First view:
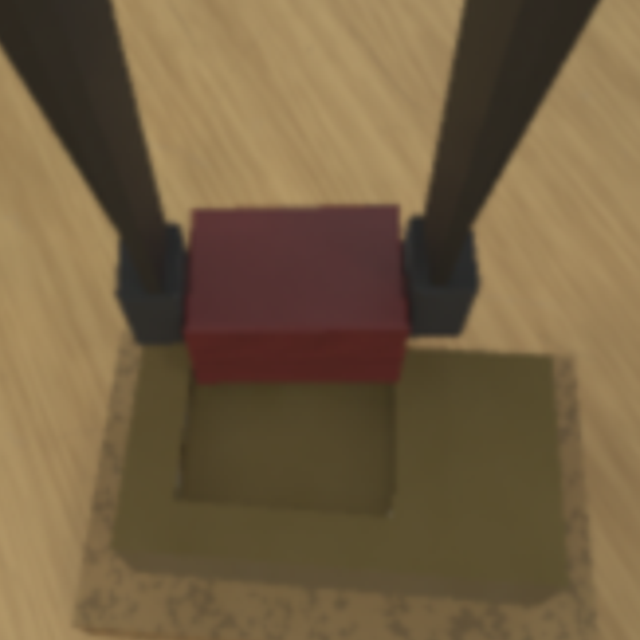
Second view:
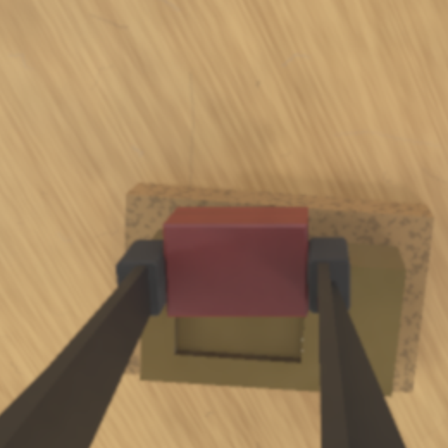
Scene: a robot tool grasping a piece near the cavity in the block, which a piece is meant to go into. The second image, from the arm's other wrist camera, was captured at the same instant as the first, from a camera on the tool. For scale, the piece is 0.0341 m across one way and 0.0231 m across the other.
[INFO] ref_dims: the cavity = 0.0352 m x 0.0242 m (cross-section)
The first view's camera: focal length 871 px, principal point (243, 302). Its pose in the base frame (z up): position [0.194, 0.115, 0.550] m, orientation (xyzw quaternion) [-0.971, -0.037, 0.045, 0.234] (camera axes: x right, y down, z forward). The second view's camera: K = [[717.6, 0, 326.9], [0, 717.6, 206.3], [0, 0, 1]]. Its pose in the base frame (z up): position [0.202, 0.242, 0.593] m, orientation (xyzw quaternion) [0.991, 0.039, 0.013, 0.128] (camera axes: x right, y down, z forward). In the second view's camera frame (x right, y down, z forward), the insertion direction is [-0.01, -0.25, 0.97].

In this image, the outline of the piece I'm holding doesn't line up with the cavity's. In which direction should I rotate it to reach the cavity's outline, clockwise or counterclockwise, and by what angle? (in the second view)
Clockwise, 4°.

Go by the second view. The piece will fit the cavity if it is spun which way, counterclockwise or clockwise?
clockwise

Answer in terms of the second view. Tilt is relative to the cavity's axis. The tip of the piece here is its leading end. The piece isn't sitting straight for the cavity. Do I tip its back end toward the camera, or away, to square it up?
Away

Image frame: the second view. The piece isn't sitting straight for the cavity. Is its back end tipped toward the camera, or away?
Toward

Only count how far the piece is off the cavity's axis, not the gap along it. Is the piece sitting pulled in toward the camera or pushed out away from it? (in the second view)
Pulled in toward the camera, 19.9 mm.
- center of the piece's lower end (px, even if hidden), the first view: (296, 324)
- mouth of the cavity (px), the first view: (287, 436)
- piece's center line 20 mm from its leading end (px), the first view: (294, 264)
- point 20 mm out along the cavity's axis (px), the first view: (284, 392)
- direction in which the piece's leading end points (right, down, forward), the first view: [0.07, 0.49, 0.87]
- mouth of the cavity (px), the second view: (240, 318)
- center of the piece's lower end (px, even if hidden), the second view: (244, 249)
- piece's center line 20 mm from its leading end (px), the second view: (236, 271)
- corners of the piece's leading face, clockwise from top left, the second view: (181, 209), (305, 209), (305, 287), (184, 288)
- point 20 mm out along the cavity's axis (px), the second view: (231, 351)
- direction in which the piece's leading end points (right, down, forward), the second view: [-0.02, -0.21, 0.98]
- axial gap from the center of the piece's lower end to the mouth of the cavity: 0.7 mm
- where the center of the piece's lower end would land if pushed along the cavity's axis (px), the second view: (244, 248)
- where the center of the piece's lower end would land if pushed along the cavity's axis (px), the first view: (296, 326)

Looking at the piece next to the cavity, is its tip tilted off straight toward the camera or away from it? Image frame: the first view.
Its tip is tilted off toward the camera.

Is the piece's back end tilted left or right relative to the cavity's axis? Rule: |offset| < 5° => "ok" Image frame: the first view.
ok
